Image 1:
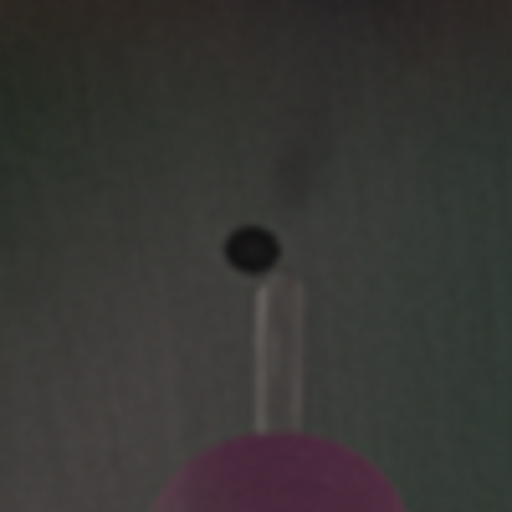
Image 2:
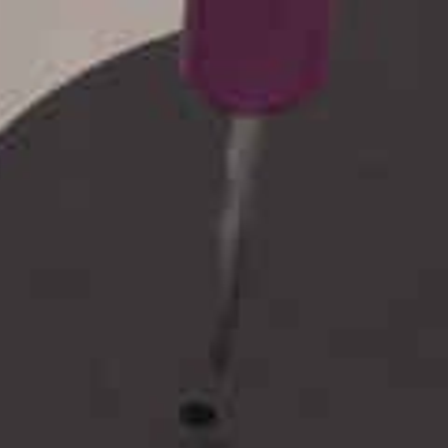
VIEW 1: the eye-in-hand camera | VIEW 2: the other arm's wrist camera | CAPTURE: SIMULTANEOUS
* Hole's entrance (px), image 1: (252, 250)
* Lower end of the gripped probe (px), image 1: (282, 268)
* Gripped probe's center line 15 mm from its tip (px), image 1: (280, 402)
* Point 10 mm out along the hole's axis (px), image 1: (238, 348)
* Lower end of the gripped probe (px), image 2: (217, 378)
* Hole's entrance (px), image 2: (198, 415)
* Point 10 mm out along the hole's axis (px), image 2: (207, 321)
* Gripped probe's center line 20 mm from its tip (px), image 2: (241, 162)
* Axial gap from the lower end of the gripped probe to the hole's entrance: 3.0 mm
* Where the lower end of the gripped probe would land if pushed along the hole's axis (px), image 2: (214, 405)
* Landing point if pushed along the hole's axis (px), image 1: (285, 240)
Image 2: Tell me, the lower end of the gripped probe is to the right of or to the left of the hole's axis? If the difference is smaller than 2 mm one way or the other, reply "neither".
neither
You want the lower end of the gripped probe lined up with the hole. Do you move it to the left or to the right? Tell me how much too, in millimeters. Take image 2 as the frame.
1.3 mm left
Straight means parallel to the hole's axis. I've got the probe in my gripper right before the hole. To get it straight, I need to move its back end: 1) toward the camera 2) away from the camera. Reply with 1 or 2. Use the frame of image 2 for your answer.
1
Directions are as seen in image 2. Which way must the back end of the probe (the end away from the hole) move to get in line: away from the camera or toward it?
Toward it
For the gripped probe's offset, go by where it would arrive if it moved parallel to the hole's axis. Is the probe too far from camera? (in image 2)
Yes
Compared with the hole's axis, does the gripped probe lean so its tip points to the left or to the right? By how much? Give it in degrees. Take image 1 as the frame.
2° left
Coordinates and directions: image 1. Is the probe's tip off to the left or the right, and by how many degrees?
The left, 2°
